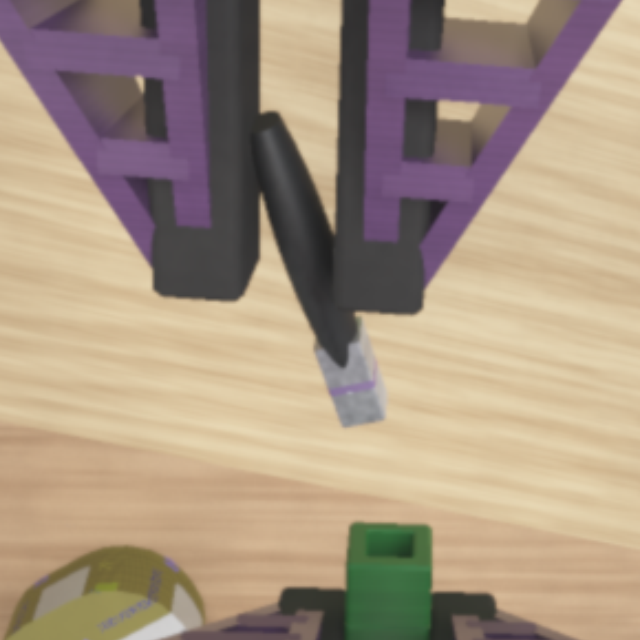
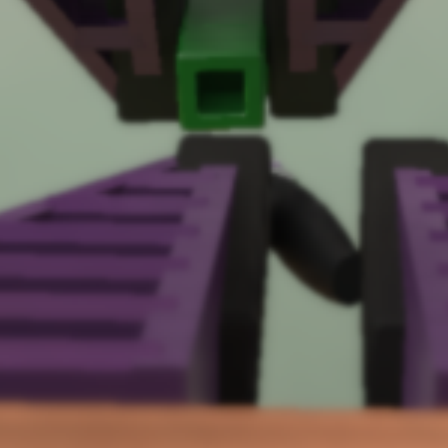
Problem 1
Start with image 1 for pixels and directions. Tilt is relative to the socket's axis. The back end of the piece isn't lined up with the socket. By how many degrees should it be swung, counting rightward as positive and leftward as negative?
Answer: +17°

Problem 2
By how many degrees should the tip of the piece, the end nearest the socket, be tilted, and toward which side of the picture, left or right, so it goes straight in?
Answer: 17° to the left

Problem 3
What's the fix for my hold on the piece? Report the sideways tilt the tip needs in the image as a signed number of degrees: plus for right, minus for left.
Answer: -17°

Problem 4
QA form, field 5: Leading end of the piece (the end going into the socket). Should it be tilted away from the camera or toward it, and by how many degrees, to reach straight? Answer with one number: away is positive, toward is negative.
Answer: -10°

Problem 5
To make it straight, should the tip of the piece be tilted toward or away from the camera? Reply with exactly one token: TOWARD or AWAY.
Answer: TOWARD

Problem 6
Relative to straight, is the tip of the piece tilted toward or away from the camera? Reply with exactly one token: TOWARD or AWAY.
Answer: AWAY

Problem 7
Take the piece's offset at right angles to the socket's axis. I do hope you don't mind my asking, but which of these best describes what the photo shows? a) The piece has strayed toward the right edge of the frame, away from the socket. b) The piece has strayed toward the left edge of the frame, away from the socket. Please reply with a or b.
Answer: b

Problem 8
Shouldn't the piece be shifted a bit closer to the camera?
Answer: Yes

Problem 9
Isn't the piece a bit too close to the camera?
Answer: No
